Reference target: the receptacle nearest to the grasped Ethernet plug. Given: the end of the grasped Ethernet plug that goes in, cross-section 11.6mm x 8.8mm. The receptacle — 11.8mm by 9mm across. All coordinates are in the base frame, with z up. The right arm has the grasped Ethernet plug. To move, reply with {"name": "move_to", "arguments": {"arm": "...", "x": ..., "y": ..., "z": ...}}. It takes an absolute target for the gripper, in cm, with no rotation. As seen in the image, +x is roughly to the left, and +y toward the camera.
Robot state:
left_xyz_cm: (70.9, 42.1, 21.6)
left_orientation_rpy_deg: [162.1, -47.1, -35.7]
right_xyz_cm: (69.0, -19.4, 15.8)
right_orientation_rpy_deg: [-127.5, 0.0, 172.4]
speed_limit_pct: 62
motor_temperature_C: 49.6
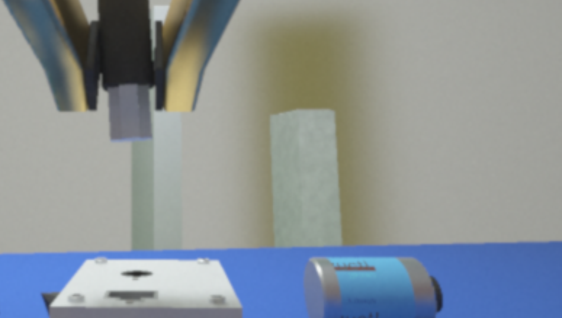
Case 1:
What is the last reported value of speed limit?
62%
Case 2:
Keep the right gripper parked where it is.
{"name": "move_to", "arguments": {"arm": "right", "x": 69.0, "y": -19.4, "z": 15.8}}
